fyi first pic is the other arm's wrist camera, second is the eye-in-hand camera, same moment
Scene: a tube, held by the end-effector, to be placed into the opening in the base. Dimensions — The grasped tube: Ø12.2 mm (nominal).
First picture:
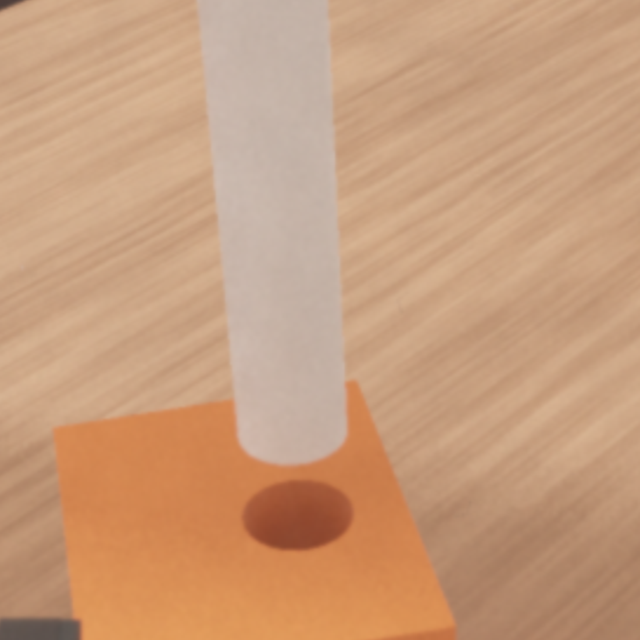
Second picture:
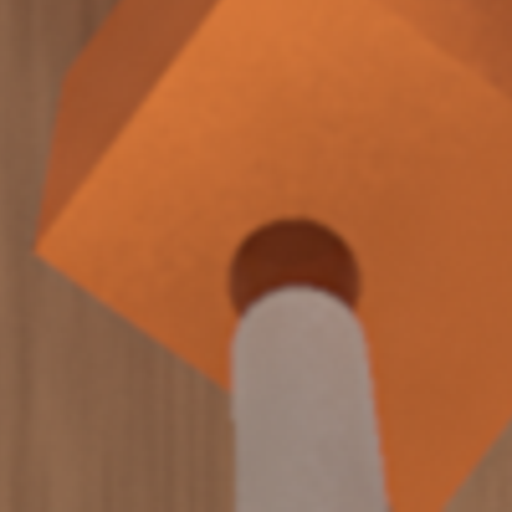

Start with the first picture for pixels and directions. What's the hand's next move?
It's lined up and straight, so guide it straight in.

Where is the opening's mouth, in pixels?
[297, 514]

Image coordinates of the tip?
[292, 431]

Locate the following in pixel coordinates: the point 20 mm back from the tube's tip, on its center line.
[281, 277]

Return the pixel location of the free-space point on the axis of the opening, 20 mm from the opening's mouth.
[287, 372]

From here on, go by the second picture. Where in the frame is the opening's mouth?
[294, 282]

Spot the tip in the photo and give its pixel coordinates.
[299, 353]

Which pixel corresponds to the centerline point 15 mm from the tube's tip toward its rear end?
[307, 456]

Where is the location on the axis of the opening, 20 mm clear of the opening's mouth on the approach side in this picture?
[302, 405]

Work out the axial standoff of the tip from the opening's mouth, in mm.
11.9

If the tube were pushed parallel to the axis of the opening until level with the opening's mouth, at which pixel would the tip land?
[294, 283]

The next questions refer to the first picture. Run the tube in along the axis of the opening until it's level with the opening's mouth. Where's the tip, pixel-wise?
[298, 513]
